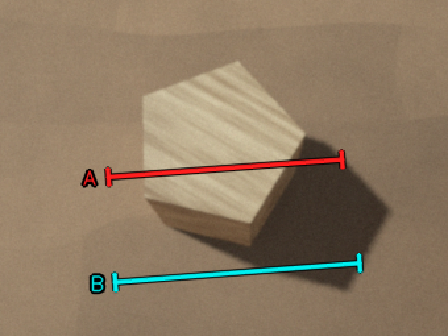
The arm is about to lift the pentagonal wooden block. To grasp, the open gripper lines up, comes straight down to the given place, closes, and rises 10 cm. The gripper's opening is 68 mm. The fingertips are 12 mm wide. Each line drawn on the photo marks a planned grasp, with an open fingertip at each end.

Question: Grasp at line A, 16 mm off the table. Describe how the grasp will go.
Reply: It's held firmly, and lifts cleanly.
